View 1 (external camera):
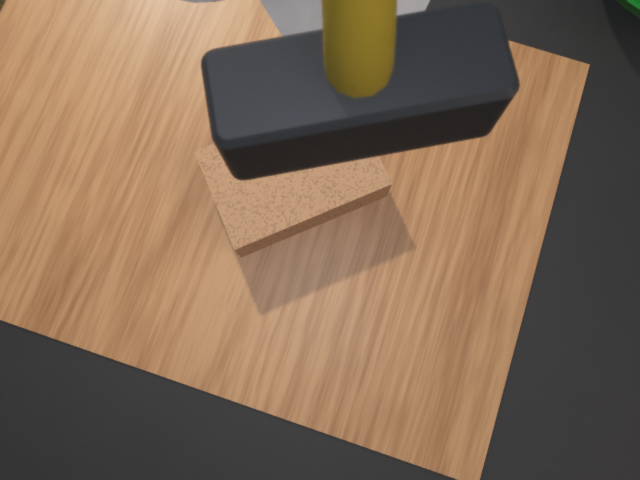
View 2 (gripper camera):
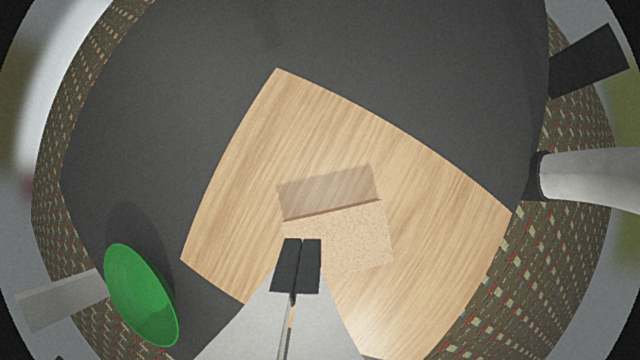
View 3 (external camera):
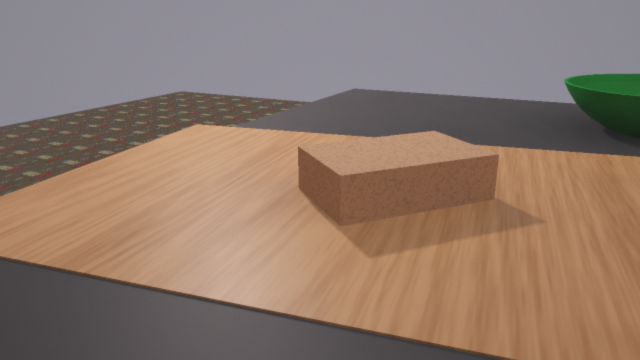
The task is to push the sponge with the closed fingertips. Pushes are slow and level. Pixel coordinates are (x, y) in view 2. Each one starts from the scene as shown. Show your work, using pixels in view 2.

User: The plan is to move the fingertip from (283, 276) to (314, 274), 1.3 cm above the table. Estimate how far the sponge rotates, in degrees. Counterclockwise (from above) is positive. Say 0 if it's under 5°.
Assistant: Center of mass: (338, 240)
Looking along the push, its line passes 3.8 cm right of the center of mass.
Pushing on the right turns it counterclockwise.
Answer: 16

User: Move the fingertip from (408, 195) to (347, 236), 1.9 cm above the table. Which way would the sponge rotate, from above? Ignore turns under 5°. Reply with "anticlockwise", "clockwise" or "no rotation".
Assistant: Center of mass: (338, 240)
Looking along the push, its line passes 0.1 cm left of the center of mass.
That leaves almost no lever to turn it.
Answer: no rotation
